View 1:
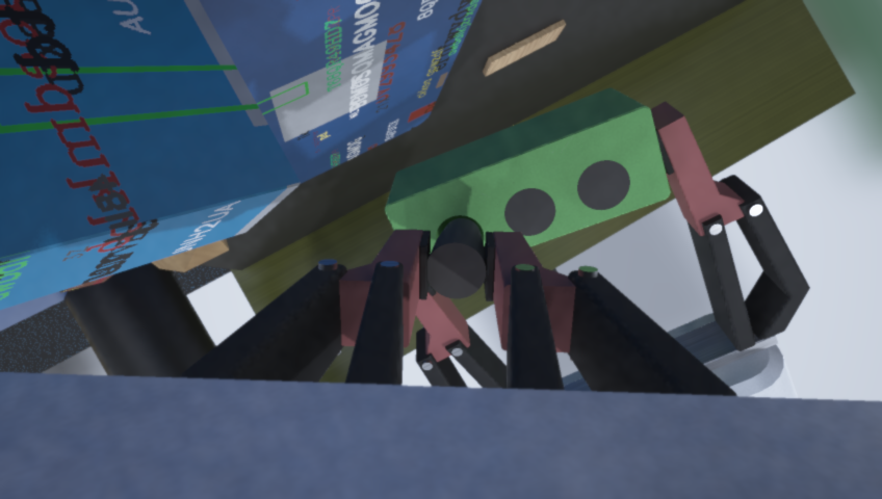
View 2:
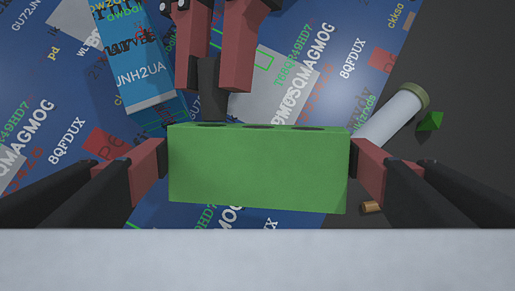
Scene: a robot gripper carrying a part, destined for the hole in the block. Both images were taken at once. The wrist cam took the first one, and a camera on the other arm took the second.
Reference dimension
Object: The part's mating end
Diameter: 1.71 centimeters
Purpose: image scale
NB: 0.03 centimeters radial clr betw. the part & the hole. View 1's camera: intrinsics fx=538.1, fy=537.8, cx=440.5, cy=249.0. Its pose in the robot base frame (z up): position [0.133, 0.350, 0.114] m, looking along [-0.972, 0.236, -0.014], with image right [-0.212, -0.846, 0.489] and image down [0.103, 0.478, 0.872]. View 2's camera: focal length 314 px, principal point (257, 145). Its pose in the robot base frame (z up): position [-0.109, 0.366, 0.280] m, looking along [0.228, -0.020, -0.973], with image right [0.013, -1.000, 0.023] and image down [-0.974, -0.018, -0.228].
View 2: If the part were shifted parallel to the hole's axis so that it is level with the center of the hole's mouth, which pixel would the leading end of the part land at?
(214, 125)
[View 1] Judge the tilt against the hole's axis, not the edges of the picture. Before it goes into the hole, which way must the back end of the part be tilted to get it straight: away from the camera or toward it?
The back end must be tilted 5° away from the camera.
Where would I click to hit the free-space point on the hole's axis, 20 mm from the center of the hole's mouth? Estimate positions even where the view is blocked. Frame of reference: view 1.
(460, 262)
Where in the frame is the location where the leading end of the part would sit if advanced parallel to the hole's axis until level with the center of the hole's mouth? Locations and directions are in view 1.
(461, 233)
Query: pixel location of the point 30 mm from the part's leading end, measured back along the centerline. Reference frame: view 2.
(213, 67)
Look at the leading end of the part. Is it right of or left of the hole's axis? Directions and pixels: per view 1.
right
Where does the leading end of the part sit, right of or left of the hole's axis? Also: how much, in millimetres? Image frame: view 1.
right, 0.8 mm
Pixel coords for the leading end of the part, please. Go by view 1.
(462, 236)
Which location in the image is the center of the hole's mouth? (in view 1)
(459, 237)
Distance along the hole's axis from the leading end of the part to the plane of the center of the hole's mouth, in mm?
2.3 mm
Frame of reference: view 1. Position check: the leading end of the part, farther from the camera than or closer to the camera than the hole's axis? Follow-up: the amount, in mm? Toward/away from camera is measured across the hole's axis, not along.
closer, 1.7 mm
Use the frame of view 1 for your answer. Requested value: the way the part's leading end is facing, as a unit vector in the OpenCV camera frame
[0.09, -0.34, 0.94]
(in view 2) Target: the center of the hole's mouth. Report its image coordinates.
(211, 125)
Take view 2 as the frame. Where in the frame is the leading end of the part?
(214, 121)
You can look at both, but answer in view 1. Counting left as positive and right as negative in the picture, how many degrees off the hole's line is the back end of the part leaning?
4°
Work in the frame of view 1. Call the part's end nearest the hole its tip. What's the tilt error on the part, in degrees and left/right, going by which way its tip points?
4° right
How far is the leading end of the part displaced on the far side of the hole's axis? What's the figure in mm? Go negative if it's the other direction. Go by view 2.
0.9
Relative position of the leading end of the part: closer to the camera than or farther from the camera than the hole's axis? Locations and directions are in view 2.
farther
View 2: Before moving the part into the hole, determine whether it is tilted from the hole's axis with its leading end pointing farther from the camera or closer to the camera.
closer
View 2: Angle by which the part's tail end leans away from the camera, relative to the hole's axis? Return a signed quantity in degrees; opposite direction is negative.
7
